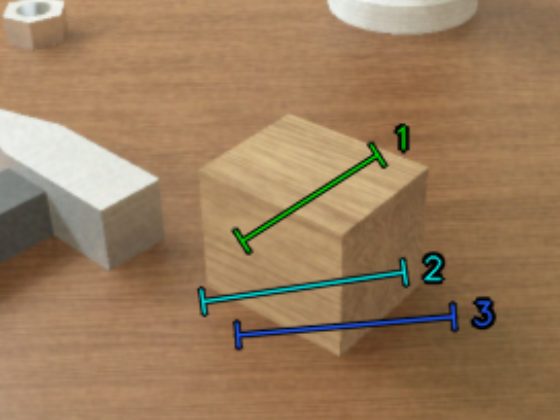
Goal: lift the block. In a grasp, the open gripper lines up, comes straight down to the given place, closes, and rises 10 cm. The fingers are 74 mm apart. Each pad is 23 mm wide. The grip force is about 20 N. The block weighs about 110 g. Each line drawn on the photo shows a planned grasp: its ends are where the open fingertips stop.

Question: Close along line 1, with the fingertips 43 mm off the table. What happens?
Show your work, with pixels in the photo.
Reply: Open fingertips: (242, 241) and (377, 155)
Way in: clear.
The fingers overlap it by 10 mm from their tips.
Width at the pads: 52 mm
Once gripped, the pads press on it head-on.
Weight: about 110 g
Center of mass: (313, 229), 2 mm horizontally from the middle of where it's gripped
The pads can hold that.
Answer: It's held firmly, and lifts cleanly.
